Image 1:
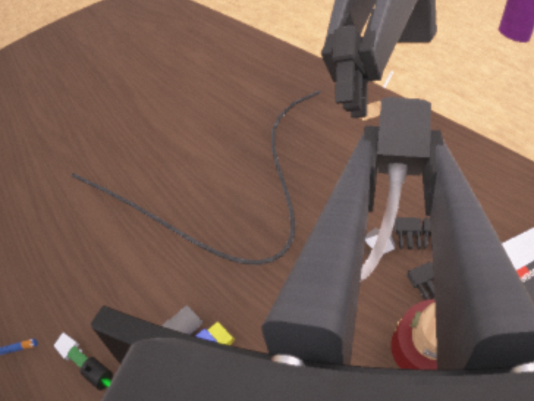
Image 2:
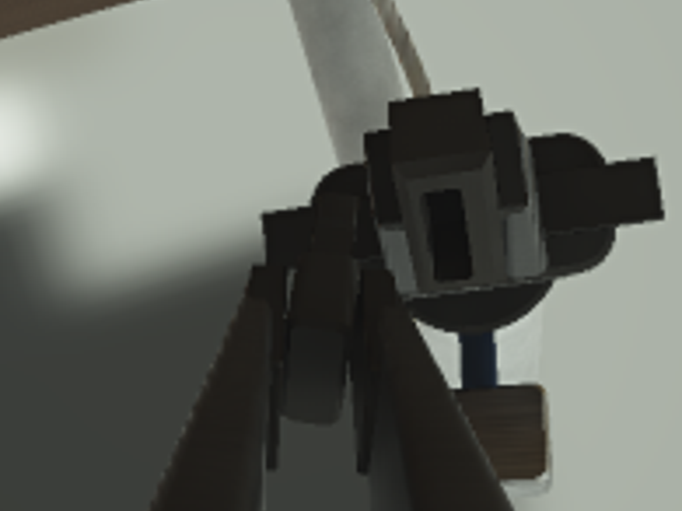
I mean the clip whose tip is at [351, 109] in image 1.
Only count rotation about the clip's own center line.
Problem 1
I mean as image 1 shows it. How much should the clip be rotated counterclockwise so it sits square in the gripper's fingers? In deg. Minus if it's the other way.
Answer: 0.1
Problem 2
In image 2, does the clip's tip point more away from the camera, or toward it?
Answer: away
